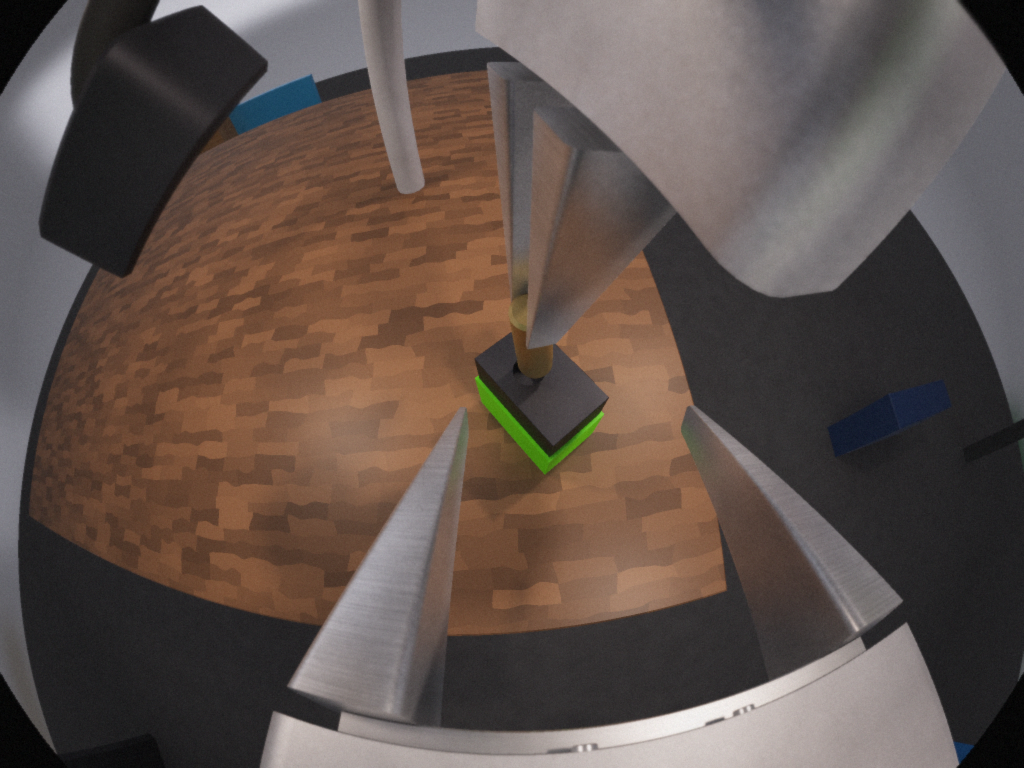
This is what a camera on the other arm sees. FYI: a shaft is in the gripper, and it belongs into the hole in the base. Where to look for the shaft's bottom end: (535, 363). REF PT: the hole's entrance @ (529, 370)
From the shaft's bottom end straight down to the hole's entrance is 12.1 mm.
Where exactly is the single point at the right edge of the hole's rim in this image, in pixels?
(545, 371)
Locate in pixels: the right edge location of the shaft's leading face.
(549, 363)
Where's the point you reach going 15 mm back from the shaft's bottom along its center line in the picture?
(534, 353)
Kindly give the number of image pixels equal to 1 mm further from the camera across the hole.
1.3
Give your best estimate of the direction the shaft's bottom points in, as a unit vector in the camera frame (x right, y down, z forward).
[0.09, 0.33, 0.94]
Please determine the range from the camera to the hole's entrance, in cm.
24.7 cm
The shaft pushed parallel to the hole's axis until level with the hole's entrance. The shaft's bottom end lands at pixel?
(534, 371)
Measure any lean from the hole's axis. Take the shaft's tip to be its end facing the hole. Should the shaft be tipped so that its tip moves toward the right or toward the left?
Its tip should move toward the left.
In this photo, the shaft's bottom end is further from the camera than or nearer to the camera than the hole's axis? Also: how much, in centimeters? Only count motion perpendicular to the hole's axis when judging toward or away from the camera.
0.06 cm nearer
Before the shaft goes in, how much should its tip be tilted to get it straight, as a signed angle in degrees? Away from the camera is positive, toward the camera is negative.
-5°
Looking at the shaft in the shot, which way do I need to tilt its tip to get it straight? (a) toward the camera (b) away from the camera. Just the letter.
a
